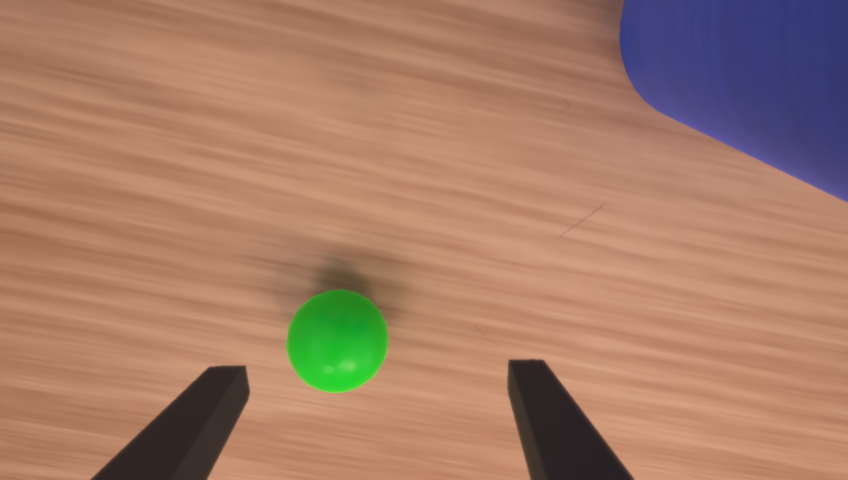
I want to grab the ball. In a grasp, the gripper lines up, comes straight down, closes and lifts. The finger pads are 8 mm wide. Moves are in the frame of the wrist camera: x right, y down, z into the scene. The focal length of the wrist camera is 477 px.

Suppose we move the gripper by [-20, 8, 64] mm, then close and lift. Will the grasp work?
Yes.

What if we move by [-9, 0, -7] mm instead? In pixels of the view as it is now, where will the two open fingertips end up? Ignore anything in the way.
[184, 390] and [466, 384]

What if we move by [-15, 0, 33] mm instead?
[235, 342] and [428, 338]

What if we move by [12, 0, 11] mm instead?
[319, 363] and [551, 358]

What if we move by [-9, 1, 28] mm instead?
[251, 349] and [451, 345]

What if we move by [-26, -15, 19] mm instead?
[165, 289] and [381, 285]
